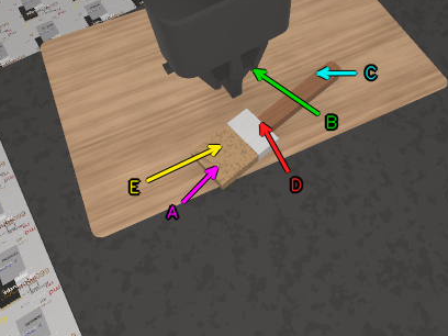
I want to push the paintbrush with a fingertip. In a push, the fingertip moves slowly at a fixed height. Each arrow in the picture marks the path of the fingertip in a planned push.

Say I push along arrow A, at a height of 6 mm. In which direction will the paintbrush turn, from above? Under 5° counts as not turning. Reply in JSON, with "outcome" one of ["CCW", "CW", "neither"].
{"outcome": "neither"}
